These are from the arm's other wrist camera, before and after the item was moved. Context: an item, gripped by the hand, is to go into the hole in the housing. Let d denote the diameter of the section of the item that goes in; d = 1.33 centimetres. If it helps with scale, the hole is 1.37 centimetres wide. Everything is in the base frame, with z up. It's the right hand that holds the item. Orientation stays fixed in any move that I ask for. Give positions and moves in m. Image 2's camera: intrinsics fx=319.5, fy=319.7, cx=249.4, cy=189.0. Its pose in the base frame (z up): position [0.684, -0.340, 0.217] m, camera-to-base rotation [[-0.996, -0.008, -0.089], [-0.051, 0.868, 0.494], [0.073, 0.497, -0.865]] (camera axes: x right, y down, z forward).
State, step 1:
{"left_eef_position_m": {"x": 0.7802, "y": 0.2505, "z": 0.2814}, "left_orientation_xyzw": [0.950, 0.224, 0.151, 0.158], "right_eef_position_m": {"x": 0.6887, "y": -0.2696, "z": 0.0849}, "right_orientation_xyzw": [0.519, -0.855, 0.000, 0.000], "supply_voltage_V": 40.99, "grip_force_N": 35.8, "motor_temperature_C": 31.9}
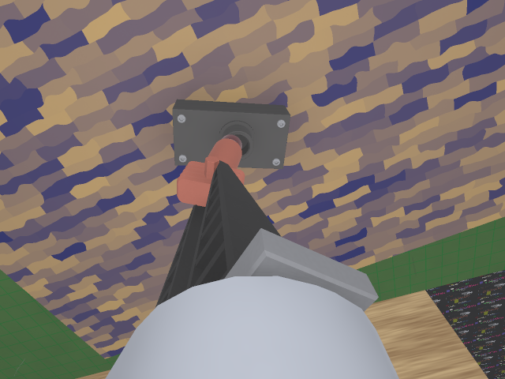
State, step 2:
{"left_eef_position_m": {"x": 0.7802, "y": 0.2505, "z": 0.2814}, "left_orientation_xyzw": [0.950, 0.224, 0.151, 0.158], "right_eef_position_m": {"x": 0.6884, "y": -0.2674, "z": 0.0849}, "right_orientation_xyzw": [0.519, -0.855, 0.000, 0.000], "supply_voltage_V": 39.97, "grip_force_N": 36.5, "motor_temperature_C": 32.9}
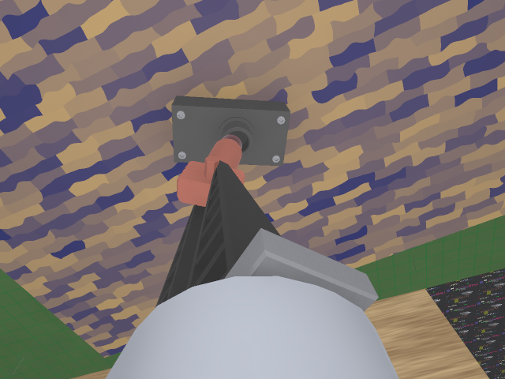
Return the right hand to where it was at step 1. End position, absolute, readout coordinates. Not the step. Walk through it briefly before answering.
Now at {"x": 0.6884, "y": -0.2674, "z": 0.0849}
Move by {"x": 0.0003, "y": -0.0022, "z": 0.0000}
x: 0.6884 + 0.0003 = 0.6887
y: -0.2674 - 0.0022 = -0.2696
z: 0.0849 + 0.0000 = 0.0849
Answer: {"x": 0.6887, "y": -0.2696, "z": 0.0849}
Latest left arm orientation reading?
[0.950, 0.224, 0.151, 0.158]
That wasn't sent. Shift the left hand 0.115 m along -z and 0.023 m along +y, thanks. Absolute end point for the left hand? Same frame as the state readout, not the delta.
{"x": 0.7802, "y": 0.2735, "z": 0.1664}
